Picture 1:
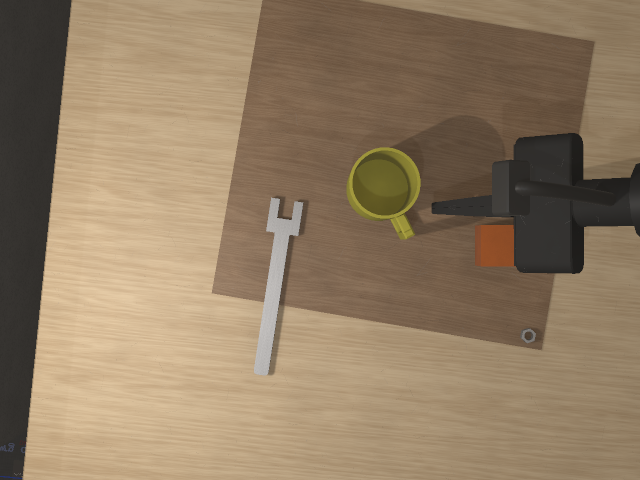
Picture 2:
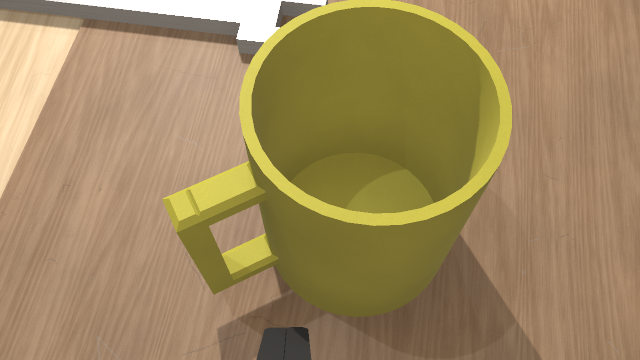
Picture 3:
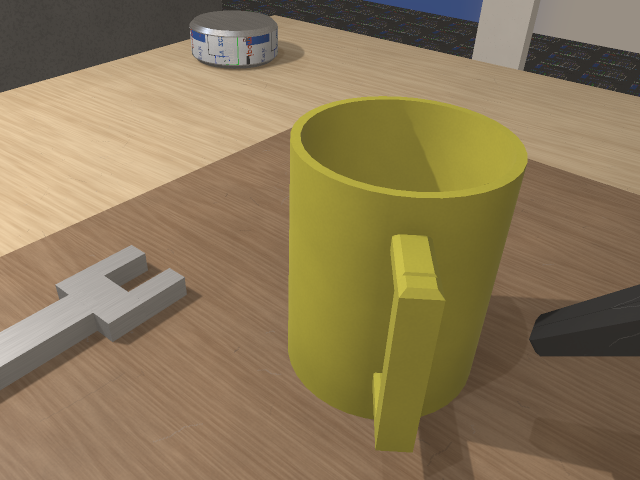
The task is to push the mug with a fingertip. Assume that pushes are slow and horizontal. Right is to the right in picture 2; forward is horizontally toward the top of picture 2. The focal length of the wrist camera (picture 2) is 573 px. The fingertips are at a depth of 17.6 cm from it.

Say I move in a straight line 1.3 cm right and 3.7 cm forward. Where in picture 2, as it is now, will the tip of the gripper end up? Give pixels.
[329, 222]

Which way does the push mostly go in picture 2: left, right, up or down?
up

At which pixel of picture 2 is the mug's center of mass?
[348, 191]

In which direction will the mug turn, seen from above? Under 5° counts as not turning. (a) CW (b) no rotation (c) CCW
b

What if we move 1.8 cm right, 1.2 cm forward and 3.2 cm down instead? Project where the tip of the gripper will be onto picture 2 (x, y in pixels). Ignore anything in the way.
[341, 318]

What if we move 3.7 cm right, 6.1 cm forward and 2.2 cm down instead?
[387, 188]
